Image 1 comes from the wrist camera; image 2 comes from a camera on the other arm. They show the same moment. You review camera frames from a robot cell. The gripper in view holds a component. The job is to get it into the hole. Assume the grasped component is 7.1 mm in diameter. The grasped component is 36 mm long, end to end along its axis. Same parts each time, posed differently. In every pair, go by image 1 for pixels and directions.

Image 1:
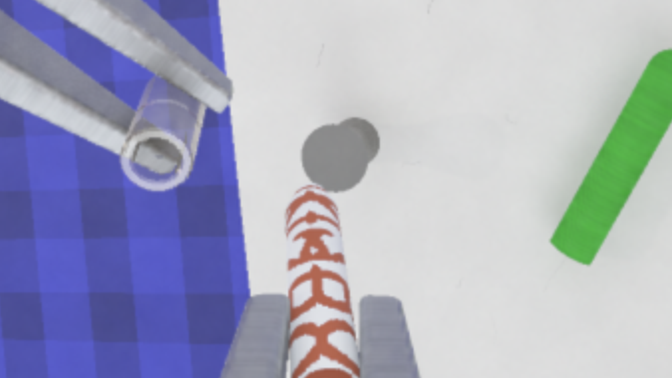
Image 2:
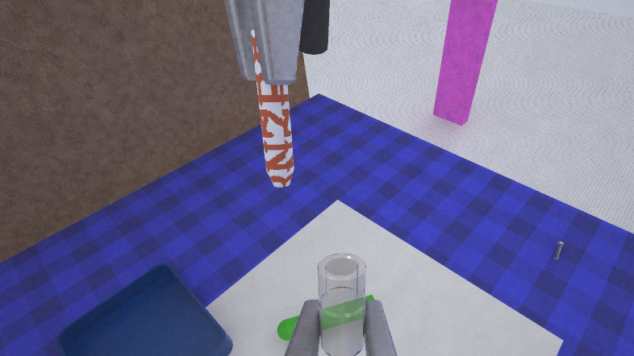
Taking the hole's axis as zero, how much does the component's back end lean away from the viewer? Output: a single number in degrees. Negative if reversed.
0
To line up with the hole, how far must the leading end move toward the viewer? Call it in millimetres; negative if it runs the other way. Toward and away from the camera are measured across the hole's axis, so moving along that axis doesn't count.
-5.3
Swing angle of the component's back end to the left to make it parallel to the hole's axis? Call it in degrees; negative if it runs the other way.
1
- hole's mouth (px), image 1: [156, 160]
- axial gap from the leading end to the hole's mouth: 13.8 mm

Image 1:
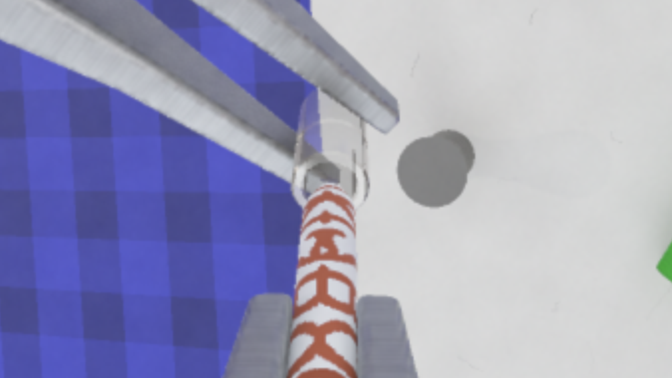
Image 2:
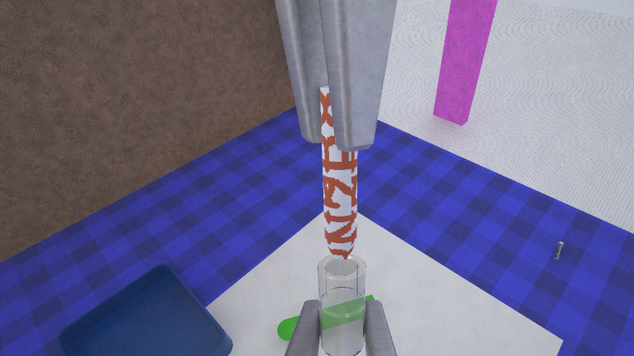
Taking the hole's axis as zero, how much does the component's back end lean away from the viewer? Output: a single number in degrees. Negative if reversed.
0
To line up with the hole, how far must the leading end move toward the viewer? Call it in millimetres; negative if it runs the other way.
-0.1
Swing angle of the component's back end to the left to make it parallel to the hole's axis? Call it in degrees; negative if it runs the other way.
0
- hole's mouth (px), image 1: [330, 186]
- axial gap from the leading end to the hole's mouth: 2.5 mm

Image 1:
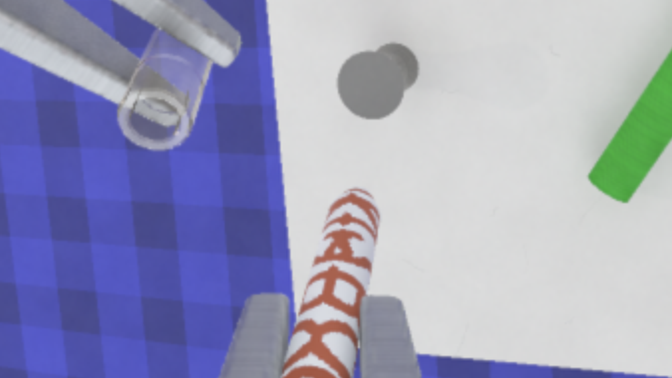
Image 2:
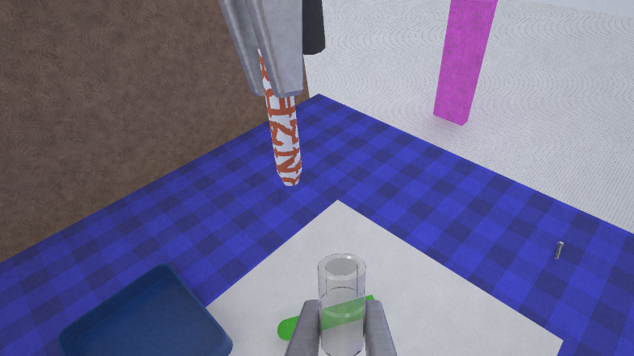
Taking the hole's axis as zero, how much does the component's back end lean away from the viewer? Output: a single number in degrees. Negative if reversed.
-6
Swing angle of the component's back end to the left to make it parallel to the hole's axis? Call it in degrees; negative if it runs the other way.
-9
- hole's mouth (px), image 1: [154, 120]
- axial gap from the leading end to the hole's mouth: 11.4 mm

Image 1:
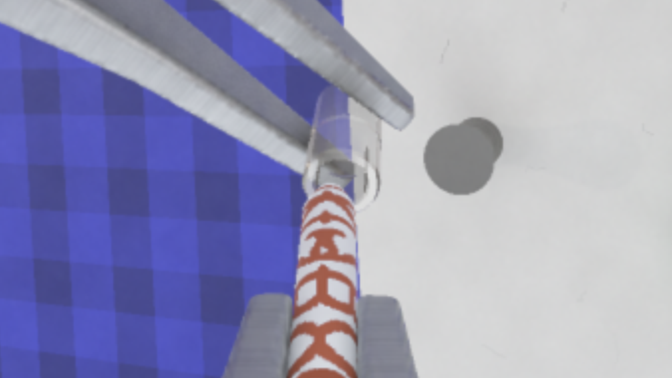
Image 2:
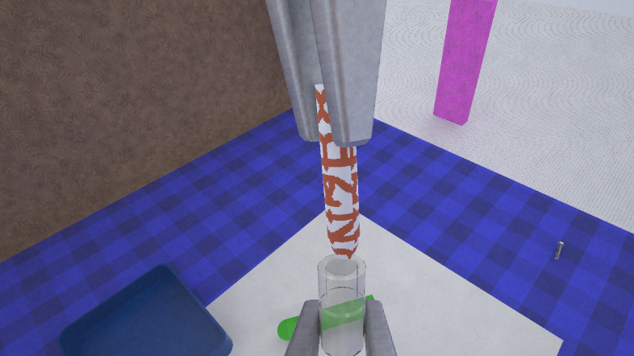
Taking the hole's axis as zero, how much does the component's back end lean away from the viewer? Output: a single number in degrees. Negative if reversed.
-2
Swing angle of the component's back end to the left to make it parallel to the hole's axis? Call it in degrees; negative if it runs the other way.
3
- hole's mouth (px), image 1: [341, 183]
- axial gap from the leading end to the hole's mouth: 3.2 mm
